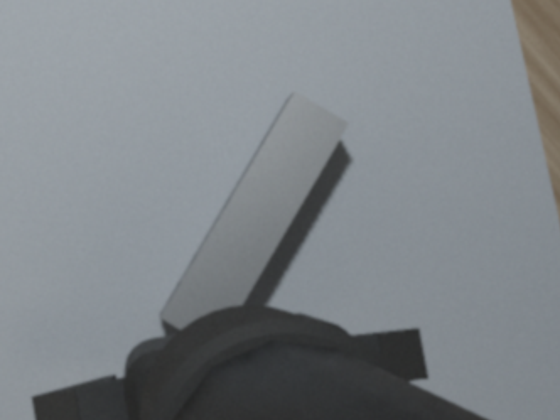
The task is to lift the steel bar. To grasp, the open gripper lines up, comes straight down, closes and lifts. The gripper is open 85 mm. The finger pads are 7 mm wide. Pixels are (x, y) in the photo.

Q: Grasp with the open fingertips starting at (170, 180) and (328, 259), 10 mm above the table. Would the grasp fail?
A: No
